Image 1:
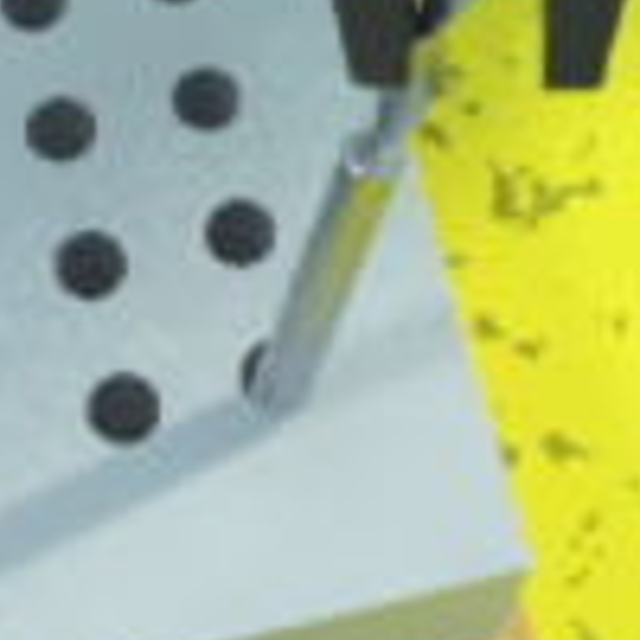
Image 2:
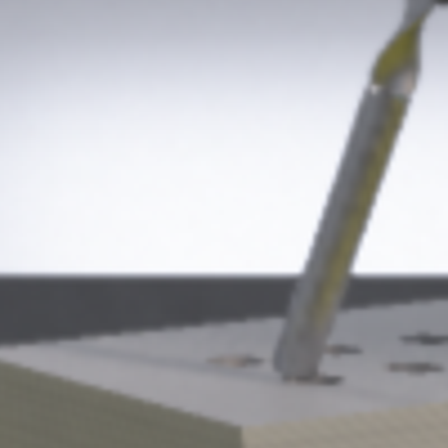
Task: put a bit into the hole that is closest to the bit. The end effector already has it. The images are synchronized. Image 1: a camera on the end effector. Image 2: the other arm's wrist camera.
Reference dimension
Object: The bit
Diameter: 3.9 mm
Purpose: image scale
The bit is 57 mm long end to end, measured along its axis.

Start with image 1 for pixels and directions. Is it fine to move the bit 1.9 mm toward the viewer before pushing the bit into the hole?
Not yet. That move goes the wrong way. Tilt the bit's upper end 10 deg to the left and 16 deg toward the viewer, pivoting on its lower end. Shift the bit 1.9 mm away from the viewer. Then slide it straight in.
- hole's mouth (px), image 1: [276, 374]
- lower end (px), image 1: [277, 397]
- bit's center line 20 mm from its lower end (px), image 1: [352, 211]
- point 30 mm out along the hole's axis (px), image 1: [291, 187]
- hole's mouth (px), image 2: [313, 379]
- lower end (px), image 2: [291, 373]
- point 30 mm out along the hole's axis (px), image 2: [306, 28]
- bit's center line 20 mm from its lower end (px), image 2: [367, 153]
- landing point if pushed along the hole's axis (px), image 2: [291, 381]
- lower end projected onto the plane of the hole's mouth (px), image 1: [277, 400]
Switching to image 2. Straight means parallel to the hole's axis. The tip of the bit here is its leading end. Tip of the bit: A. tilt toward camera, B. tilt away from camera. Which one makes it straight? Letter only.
A
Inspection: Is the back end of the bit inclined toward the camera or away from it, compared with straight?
The back end is inclined 4° toward the camera.
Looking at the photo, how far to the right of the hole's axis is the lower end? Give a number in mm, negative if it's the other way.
-1.7
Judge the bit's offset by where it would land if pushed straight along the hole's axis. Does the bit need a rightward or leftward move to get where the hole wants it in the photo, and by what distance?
Rightward, 1.7 mm
